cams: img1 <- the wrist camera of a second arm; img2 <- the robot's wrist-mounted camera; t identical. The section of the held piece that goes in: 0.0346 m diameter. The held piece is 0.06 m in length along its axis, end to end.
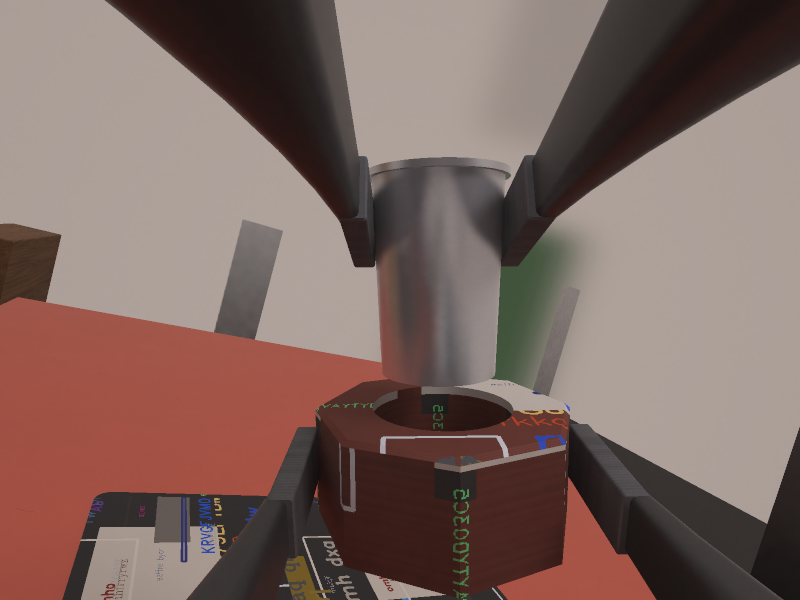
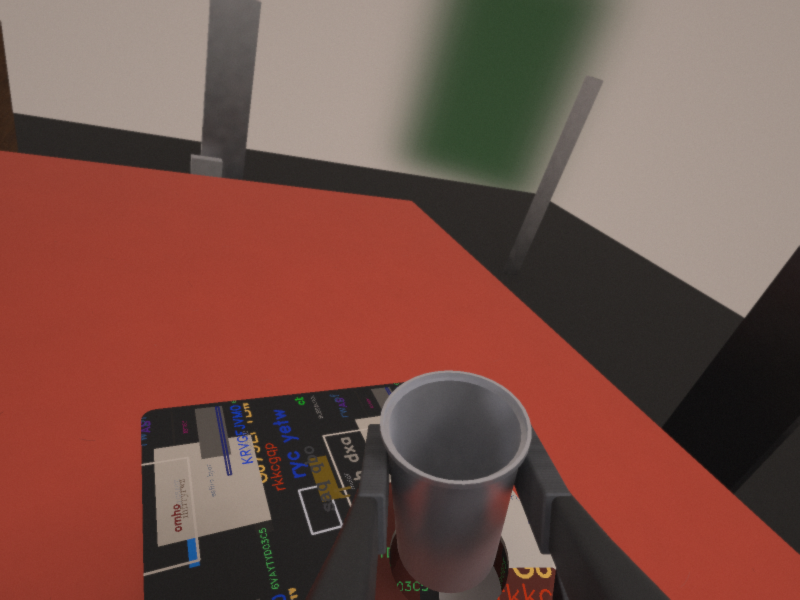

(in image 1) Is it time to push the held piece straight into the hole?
Yes. It's lined up and straight, so push it straight in.
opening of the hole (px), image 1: (442, 405)
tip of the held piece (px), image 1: (438, 371)
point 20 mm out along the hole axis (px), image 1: (442, 342)
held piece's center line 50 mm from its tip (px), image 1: (437, 206)
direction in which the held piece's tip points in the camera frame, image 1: [0.01, 0.99, 0.10]
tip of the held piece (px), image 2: (446, 540)
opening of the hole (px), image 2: (448, 553)
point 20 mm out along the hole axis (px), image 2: (451, 521)
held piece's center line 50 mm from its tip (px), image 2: (452, 443)
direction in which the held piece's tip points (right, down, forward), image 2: [0.01, 0.85, 0.53]
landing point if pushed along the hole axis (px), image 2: (444, 559)
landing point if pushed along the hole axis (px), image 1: (438, 407)

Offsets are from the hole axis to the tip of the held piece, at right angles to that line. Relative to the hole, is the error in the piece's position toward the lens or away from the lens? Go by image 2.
Toward the lens

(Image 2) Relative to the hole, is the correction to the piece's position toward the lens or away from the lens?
Away from the lens
